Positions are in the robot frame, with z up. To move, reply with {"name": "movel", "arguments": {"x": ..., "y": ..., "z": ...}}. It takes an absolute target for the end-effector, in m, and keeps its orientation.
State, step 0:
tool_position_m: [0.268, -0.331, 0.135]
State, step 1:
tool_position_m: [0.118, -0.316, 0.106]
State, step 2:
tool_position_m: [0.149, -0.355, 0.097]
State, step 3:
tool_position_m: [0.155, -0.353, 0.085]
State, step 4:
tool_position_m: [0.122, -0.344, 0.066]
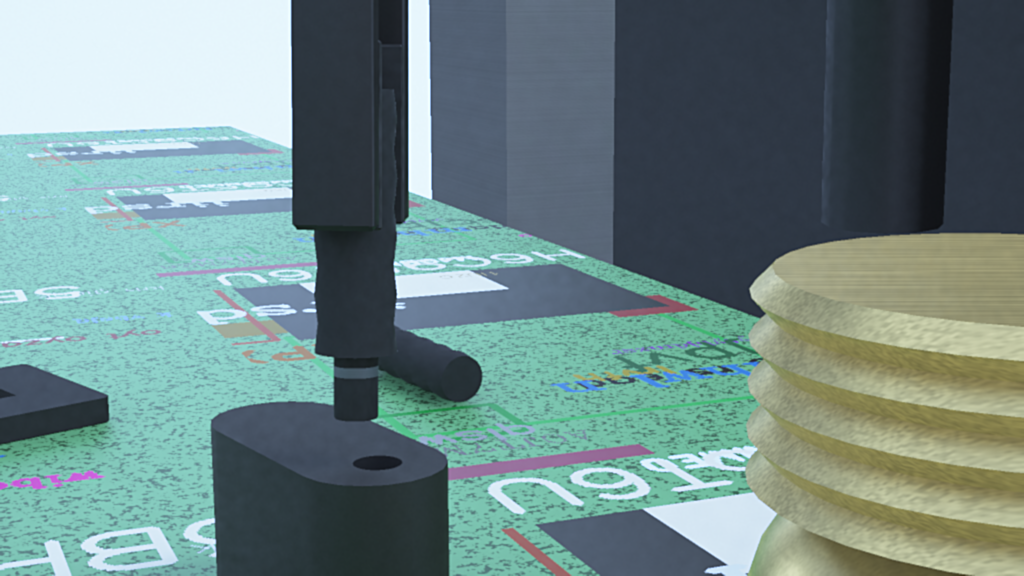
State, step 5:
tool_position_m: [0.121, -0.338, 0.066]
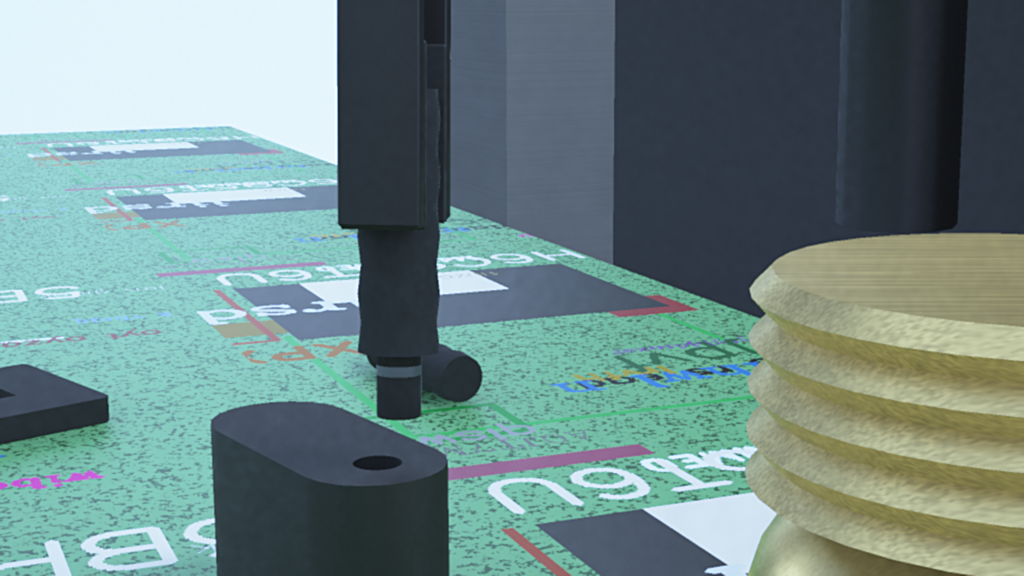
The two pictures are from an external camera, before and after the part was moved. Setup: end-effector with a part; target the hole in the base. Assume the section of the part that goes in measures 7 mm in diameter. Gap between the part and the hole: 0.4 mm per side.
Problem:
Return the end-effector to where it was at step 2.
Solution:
{"name": "movel", "arguments": {"x": 0.149, "y": -0.355, "z": 0.097}}

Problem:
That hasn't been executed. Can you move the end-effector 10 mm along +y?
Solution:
{"name": "movel", "arguments": {"x": 0.121, "y": -0.328, "z": 0.066}}
